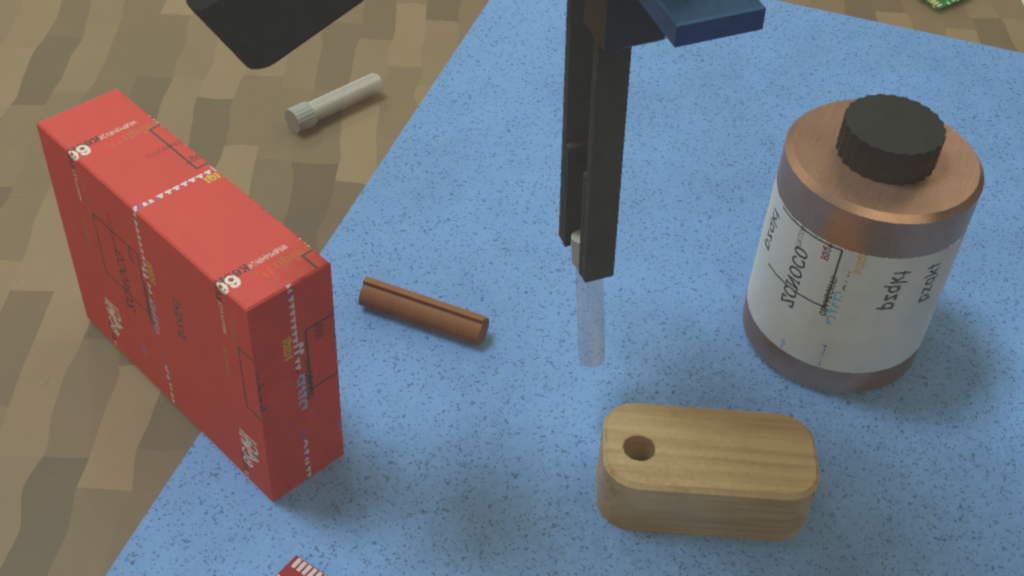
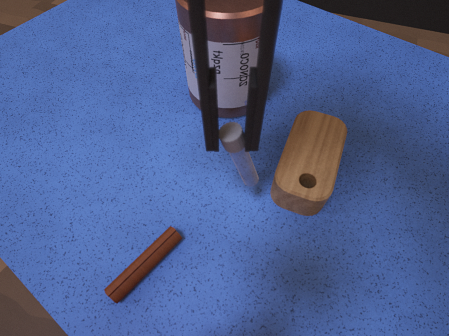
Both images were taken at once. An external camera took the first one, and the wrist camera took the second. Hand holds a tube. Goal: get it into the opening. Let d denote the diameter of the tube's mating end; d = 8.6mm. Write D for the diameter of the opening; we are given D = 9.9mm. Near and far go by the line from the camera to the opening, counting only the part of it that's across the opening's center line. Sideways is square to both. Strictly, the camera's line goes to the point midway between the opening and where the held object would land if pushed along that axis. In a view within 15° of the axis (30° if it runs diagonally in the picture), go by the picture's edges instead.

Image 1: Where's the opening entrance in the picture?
[639, 447]
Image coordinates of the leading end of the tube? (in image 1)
[591, 360]
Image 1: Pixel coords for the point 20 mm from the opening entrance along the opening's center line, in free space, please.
[647, 405]
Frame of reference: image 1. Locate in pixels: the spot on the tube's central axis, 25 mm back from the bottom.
[590, 293]
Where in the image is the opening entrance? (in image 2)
[307, 180]
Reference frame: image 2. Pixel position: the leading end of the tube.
[251, 180]
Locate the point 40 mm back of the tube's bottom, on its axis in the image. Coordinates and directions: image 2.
[232, 138]
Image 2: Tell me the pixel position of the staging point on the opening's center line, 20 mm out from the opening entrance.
[316, 161]
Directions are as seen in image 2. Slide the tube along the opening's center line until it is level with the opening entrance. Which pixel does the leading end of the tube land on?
[250, 185]
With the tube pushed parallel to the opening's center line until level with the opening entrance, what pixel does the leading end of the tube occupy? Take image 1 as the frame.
[590, 373]
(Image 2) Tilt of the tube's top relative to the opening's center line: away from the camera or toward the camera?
toward
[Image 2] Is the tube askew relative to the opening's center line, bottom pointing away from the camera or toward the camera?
away
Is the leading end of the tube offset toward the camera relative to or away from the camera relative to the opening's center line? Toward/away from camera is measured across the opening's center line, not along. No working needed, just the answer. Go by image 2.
toward
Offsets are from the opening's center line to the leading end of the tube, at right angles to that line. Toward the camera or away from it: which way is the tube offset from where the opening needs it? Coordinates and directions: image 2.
Toward
